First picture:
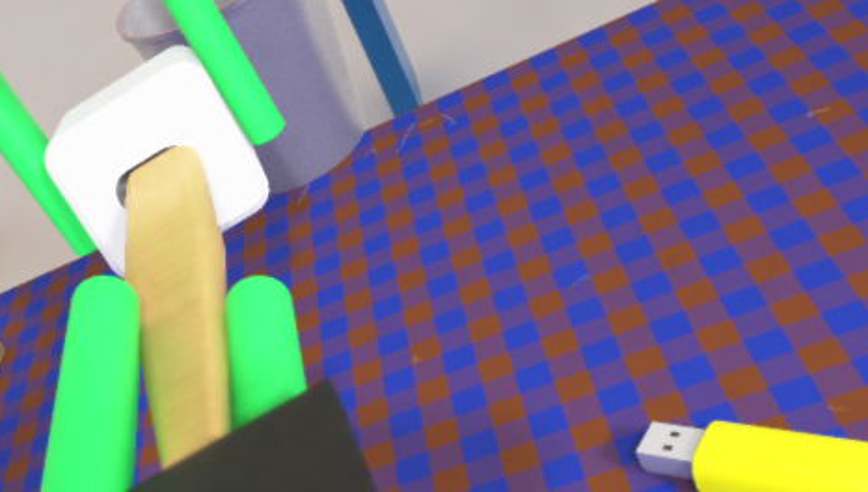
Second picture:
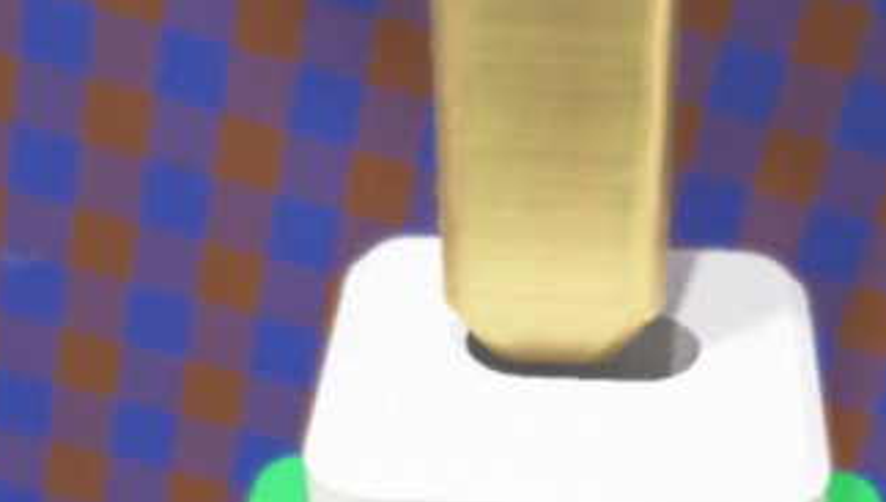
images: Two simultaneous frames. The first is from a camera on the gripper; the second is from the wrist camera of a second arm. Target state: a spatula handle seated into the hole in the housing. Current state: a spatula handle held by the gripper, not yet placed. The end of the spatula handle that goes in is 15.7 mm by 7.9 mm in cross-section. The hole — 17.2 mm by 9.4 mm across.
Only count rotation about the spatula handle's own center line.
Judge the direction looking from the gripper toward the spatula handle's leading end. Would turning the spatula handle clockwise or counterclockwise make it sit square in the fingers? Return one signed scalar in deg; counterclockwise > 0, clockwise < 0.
-31
